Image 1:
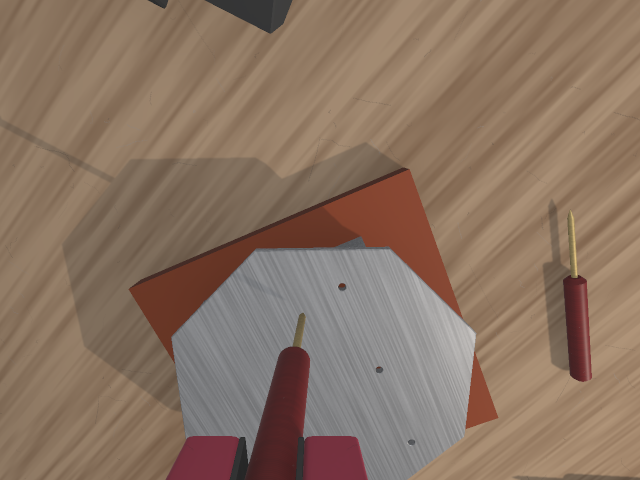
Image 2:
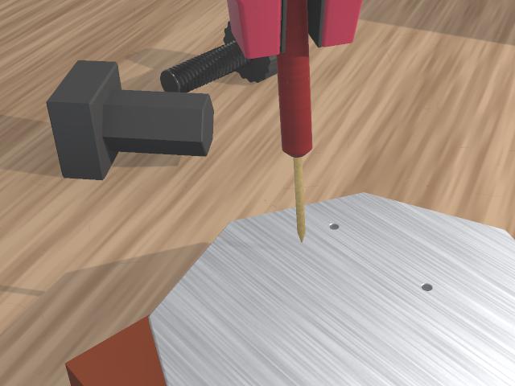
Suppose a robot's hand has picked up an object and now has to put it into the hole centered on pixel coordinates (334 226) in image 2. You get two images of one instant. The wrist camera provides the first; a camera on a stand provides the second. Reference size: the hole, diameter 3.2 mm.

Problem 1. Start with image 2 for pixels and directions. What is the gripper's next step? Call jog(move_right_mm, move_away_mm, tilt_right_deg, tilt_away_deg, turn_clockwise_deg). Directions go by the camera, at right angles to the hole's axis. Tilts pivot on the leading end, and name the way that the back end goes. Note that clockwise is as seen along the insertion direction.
jog(10.8, 14.1, 3, -4, 0)
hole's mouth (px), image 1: x=342, y=287
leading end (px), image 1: x=303, y=312
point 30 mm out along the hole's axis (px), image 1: x=347, y=325
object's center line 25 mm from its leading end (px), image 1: x=297, y=343
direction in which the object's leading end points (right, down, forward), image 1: [0.02, -0.19, 0.98]
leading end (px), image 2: x=301, y=242
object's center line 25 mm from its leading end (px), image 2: x=298, y=177
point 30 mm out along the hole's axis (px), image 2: x=337, y=154
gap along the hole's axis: 4 mm
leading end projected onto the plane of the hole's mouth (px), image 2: x=301, y=251
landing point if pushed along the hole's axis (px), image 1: x=303, y=308
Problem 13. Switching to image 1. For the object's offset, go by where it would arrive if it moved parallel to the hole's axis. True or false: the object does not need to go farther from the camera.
True
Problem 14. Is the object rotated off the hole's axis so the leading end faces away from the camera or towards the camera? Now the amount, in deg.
5° away
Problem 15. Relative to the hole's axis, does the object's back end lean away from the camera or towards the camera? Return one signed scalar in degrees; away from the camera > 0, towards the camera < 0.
-5
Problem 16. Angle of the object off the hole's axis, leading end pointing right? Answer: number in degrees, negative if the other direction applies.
1
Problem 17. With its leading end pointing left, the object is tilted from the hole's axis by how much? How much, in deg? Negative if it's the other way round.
-1
